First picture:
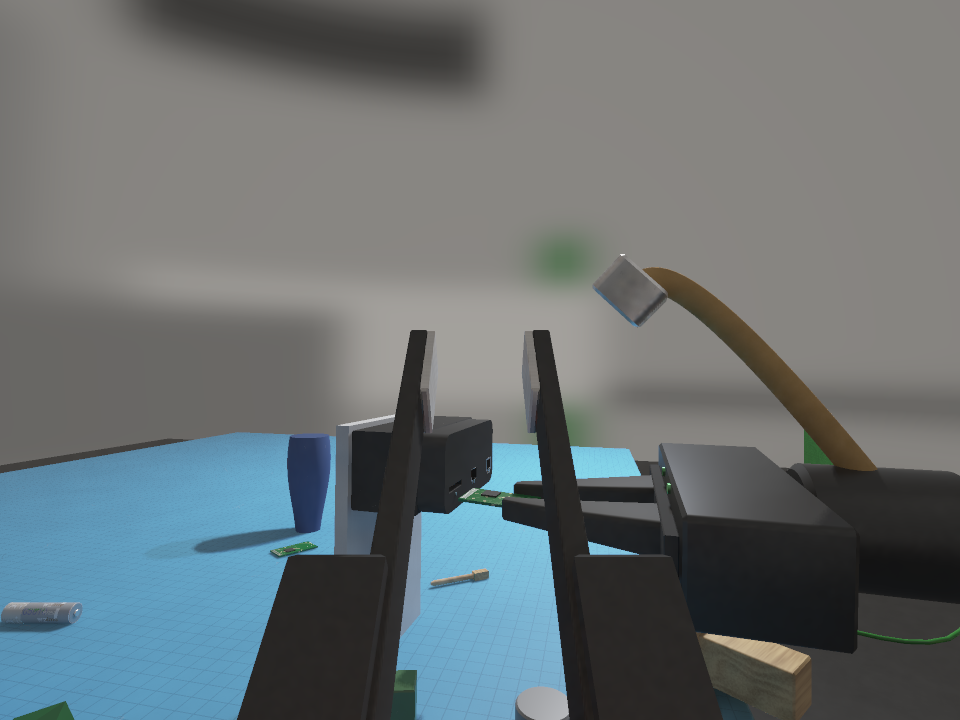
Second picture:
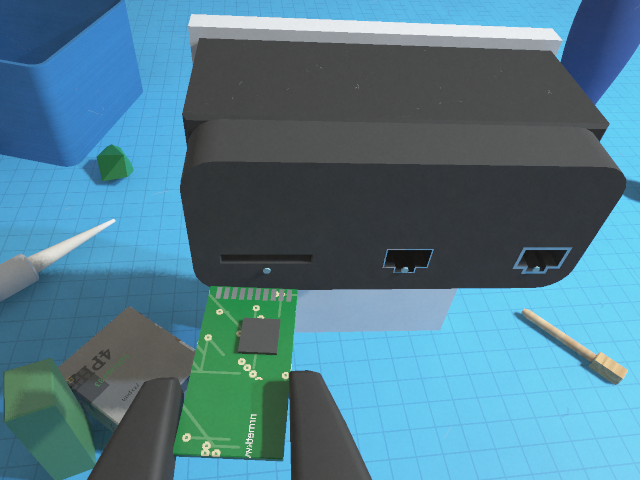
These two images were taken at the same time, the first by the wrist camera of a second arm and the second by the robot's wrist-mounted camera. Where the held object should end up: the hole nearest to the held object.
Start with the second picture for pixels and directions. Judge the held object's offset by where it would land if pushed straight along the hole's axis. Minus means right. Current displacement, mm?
3 mm
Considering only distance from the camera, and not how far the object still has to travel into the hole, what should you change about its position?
Move it closer to the camera
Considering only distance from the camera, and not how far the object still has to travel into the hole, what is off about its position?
It is too far from the camera
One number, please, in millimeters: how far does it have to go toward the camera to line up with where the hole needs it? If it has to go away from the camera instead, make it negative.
+4 mm
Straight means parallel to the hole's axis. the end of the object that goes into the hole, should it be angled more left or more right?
left
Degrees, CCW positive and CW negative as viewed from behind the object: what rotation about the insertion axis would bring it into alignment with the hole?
-3°
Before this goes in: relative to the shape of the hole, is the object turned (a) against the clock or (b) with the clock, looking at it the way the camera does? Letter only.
a
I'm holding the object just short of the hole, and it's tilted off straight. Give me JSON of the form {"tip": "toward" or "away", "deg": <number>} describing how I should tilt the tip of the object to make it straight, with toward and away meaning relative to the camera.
{"tip": "away", "deg": 2}
